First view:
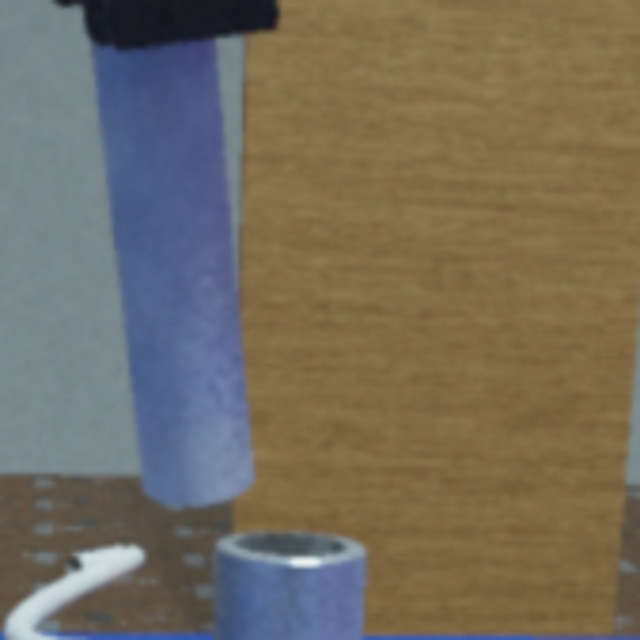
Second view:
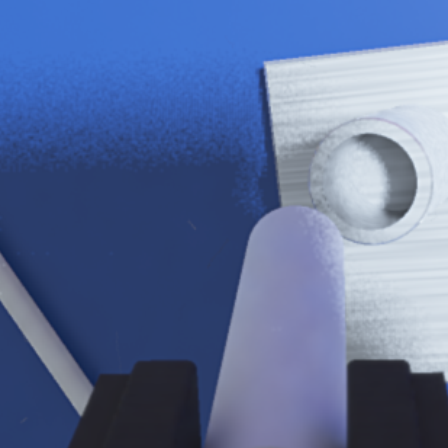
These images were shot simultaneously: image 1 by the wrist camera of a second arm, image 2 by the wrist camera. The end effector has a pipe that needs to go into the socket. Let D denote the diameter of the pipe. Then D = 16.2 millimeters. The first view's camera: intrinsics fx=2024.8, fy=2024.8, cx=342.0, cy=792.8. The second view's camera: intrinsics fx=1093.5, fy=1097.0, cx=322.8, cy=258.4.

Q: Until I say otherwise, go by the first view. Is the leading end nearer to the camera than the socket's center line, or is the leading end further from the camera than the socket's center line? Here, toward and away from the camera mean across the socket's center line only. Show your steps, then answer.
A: The first view: leading end at (198, 481), socket at (290, 545)
The second view: leading end at (295, 251), socket at (369, 182)
Let g be the gap along the axis, d the offset away from the first view's camera, and s the offset to the right in the first view
s ≈ -13.7 mm
In the first view it looks 8.8 mm out along the axis: 0.98 g + 0.19 d = 8.8
In the second view it looks 3.9 mm across the axis (down is positive): -0.74 d - 0.68 s = 3.9
Solving: g = 7.6 mm, d = 7.3 mm
Answer: further
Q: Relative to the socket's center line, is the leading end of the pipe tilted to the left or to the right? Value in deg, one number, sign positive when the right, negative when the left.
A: 6
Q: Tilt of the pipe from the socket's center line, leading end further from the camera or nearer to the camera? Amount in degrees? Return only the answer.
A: further, 16°
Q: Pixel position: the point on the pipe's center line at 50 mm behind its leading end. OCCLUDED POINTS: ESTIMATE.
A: (162, 135)
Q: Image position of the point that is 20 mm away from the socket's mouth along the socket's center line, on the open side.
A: (295, 405)
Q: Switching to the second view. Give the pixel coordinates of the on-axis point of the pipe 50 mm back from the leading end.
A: (281, 396)
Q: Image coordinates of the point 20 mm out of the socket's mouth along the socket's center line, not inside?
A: (342, 198)
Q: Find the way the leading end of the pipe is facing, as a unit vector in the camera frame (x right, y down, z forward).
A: [0.01, -0.36, 0.93]
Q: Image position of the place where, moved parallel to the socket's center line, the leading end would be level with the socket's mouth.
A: (307, 243)
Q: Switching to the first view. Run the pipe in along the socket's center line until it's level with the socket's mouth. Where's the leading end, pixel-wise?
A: (196, 532)
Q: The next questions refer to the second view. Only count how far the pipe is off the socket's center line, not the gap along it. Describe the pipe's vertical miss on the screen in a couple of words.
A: Too far down
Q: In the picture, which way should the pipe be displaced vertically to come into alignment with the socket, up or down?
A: Up
